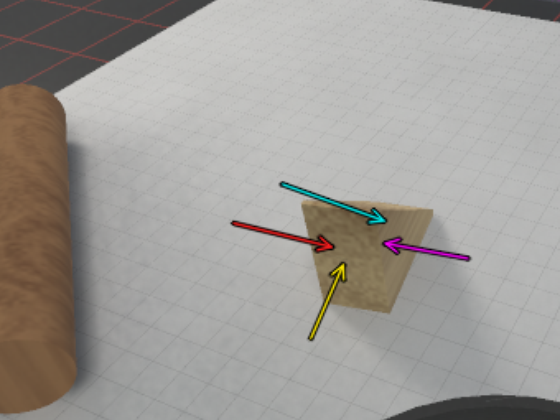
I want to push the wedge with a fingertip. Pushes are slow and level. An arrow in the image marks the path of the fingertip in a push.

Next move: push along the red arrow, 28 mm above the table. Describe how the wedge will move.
It slides, and turns counterclockwise by about 25° (seen from above).
